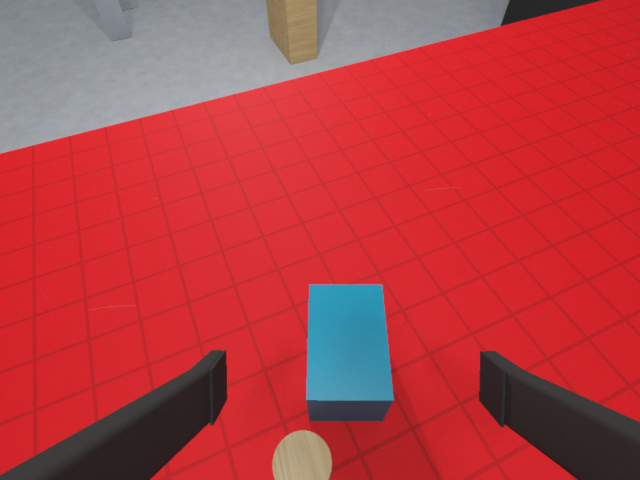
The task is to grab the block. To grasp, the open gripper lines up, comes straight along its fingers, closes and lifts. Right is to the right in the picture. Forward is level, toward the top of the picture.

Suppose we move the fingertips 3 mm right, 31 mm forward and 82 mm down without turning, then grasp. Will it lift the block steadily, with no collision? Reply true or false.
true

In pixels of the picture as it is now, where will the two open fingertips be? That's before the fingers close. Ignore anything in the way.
[268, 365] and [427, 365]
